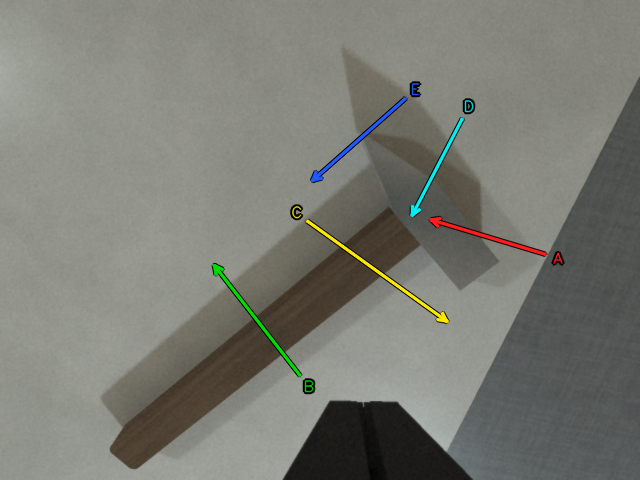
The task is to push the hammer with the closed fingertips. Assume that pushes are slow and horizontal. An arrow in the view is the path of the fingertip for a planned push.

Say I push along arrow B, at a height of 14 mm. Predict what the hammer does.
It slides, and turns clockwise by about 35° (seen from above).

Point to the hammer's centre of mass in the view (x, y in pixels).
(402, 235)
